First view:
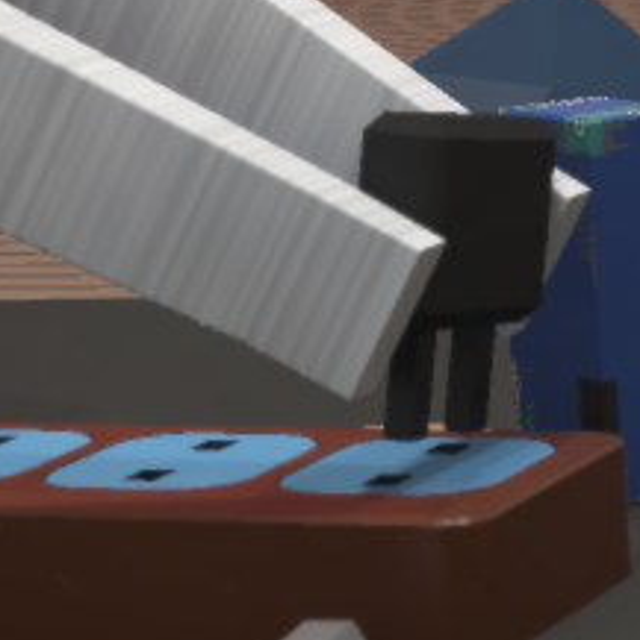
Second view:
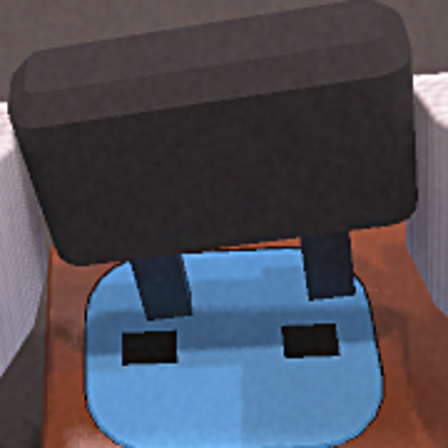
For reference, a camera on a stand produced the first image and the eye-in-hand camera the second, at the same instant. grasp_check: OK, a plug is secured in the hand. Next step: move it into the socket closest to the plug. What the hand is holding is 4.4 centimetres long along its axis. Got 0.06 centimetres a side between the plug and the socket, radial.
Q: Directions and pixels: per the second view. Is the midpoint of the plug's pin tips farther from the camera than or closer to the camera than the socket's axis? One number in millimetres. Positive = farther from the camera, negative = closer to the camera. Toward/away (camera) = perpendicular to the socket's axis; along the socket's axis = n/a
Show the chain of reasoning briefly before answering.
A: The second view: tip at (249, 299), socket at (229, 344)
The first view: tip at (435, 435), socket at (418, 464)
Let g be the gap along the axis, d the offset away from the second view's camera, and s the offset to the right in the second view
s ≈ 2.6 mm
In the second view it looks 6.1 mm out along the axis: 0.53 g + 0.85 d - 0.01 s = 6.1
In the first view it looks 3.8 mm out along the axis: 0.98 g - 0.09 d - 0.17 s = 3.8
Solving: g = 4.7 mm, d = 4.3 mm
Answer: 4.3
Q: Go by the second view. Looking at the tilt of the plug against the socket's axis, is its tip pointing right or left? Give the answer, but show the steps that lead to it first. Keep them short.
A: Tip at (249, 299)
30 mm back along its center line: (218, 139)
If it were straight, that would be at (253, 155)
The difference has a component of 36.2 px left
At about 8.5 px/mm, that's 36.2 / 8.5 = 4.3 mm
Its back end leans asin(4.3 / 30) = 8° that way, so its tip points right
Answer: right
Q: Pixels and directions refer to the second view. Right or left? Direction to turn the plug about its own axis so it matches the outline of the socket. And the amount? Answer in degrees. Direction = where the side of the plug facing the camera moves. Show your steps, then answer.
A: Across its tip, its midline runs from (147, 312) to (354, 286)
Matched to the socket, that would run from (147, 312) to (354, 286)
So it's rolled about 0°
Answer: 0°
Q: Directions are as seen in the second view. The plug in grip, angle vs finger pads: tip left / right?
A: right
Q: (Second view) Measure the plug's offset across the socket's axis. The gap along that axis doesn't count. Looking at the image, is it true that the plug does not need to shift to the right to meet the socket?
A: Yes
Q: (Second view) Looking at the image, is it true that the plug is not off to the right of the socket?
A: No
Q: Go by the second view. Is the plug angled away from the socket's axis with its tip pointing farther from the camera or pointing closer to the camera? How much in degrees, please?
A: 5° closer
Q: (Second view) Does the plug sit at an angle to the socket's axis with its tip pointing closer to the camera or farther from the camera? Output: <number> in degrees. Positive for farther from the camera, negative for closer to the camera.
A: -5
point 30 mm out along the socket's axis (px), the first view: (405, 250)
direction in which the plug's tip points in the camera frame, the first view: [-0.09, 0.99, 0.05]
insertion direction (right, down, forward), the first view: [0.06, 0.99, 0.13]
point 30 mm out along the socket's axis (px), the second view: (230, 208)
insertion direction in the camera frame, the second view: [0.07, 0.67, 0.74]
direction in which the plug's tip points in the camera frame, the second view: [0.20, 0.73, 0.65]
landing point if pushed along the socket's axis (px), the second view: (249, 318)
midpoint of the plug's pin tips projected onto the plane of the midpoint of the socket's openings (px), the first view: (437, 469)
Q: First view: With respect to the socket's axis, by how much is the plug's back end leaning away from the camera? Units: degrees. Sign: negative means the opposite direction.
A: 5
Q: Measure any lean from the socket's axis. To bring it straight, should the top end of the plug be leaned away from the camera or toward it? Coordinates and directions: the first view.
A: Lean it 5 degrees toward the camera.
